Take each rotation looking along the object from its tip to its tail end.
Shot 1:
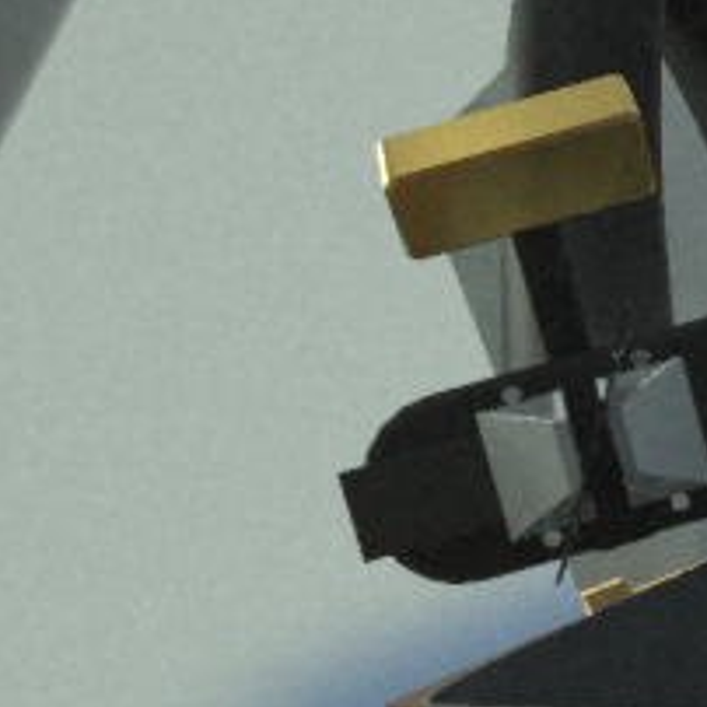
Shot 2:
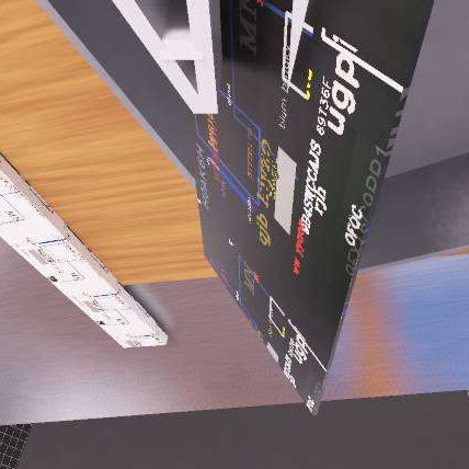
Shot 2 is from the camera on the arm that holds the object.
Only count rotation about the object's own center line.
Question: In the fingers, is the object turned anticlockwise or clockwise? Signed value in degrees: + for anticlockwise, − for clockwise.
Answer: -30

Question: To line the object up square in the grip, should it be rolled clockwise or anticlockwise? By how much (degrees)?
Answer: 30° anticlockwise
